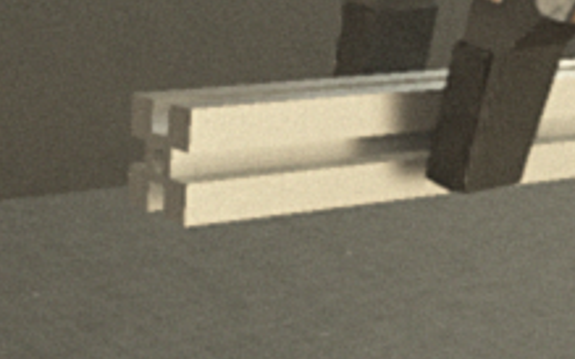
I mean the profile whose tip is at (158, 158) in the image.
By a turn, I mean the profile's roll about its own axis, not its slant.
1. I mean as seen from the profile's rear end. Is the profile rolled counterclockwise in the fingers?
No
